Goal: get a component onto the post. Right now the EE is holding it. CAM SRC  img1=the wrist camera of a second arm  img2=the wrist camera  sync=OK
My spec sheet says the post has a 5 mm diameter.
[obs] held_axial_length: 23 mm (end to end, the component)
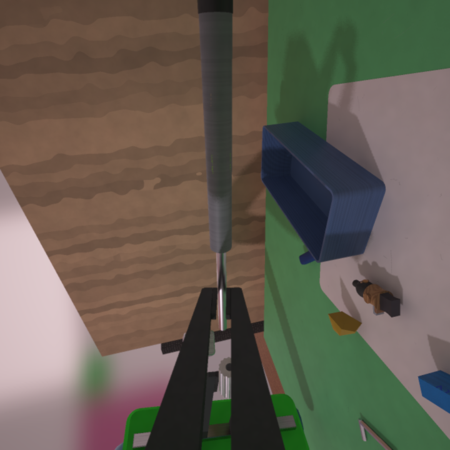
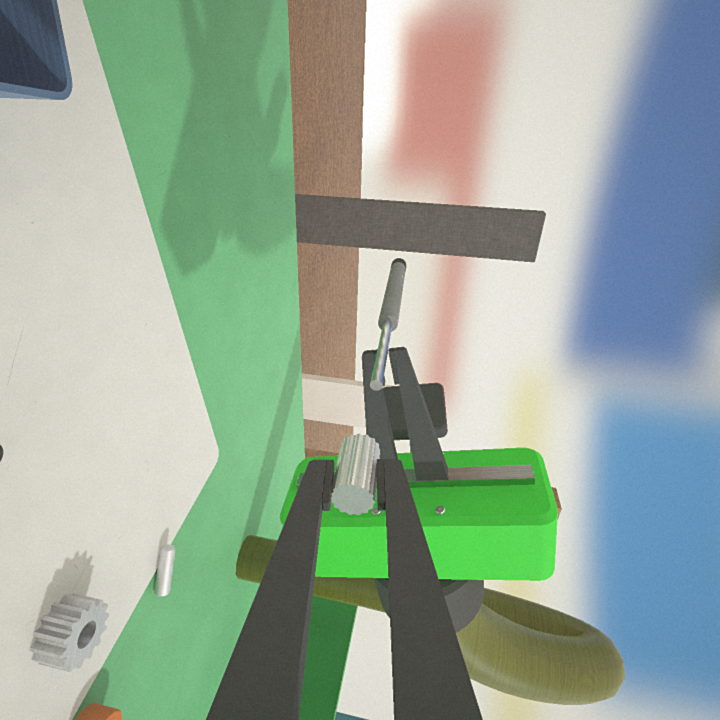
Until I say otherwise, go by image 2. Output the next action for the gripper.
Swing the component's rear end 2.1 degrees nearer to the camera, pivoting on its leading end. Move the component 1.3 mm to the right and 8.7 mm nearer to the camera. Then guide it straight on.

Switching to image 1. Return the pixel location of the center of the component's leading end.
(229,367)

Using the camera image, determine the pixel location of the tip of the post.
(222,327)

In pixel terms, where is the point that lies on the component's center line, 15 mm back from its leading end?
(229,380)

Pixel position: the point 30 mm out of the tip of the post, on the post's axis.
(223,356)

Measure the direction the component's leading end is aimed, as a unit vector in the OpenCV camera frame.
[0.00, -0.87, -0.49]

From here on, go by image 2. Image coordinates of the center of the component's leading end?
(360,448)

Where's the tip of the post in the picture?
(376,385)

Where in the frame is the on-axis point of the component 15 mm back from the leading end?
(355,480)

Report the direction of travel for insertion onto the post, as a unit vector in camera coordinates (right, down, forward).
[0.13, -0.49, 0.86]

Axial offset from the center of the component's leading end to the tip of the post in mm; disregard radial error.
29.0 mm

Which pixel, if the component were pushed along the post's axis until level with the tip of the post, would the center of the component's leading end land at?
(369,402)

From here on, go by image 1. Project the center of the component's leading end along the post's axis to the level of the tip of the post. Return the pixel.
(229,338)
